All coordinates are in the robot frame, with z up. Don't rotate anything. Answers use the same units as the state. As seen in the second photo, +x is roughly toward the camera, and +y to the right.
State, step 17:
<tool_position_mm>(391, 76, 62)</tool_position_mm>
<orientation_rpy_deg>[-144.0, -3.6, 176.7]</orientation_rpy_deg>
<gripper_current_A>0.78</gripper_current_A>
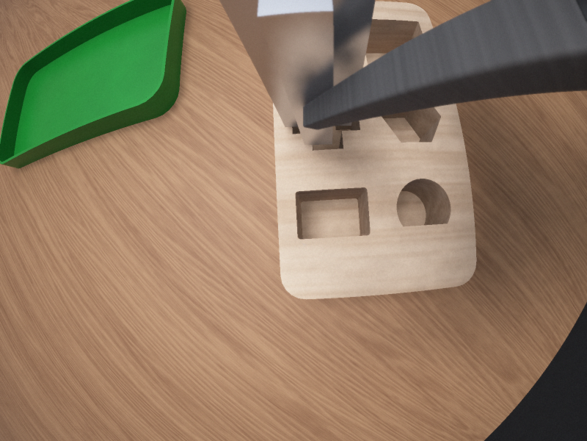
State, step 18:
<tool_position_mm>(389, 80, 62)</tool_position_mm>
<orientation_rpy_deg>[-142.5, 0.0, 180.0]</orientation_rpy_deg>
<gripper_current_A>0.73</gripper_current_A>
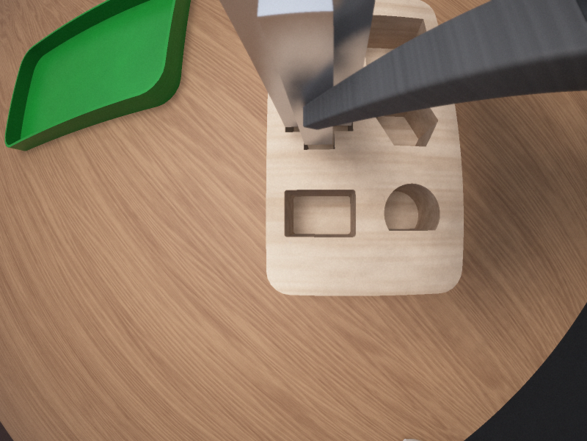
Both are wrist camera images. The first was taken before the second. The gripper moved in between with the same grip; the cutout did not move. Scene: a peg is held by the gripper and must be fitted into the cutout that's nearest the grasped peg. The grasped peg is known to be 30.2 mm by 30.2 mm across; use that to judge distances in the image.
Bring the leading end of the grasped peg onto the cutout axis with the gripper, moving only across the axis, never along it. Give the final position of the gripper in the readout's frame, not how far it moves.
(390, 80, 62)
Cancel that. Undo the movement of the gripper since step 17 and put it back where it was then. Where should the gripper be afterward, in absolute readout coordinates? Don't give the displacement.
(391, 76, 62)
